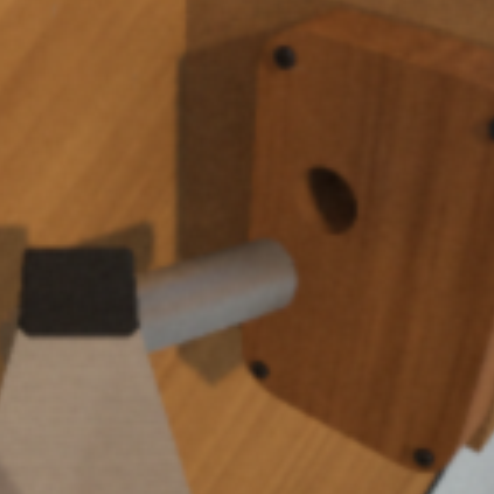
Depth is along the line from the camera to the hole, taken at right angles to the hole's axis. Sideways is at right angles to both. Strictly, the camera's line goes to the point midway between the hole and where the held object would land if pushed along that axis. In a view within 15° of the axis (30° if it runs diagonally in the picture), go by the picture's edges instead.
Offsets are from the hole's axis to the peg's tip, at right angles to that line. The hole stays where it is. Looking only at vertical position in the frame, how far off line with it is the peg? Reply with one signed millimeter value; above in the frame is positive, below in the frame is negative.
-4.4 mm

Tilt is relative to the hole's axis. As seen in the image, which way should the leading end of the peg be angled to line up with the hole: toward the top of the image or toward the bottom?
top

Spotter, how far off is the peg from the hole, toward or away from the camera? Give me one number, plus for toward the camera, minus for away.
-6.2 mm
